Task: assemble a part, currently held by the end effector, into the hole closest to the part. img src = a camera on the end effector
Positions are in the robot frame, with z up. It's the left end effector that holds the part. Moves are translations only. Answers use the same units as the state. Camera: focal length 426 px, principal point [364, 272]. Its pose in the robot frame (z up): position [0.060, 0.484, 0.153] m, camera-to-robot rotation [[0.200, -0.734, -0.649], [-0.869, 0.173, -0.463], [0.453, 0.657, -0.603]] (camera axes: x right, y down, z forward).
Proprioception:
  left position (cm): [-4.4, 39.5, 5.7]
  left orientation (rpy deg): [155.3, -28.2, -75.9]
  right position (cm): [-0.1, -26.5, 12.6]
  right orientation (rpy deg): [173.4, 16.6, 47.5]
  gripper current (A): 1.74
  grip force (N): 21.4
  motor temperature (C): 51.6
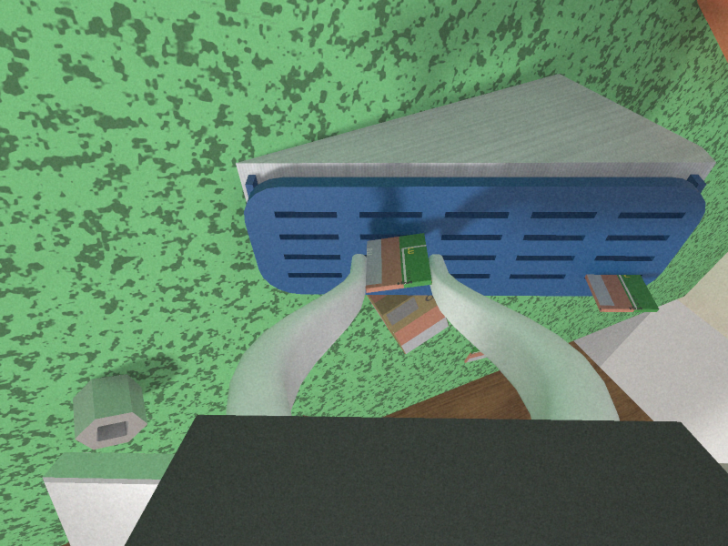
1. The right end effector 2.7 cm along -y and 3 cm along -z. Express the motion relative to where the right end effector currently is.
[0.0, -2.7, -3.0]
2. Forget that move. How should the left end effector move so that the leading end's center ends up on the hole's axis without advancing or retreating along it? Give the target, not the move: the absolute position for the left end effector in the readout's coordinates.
[-4.4, 39.7, 5.6]
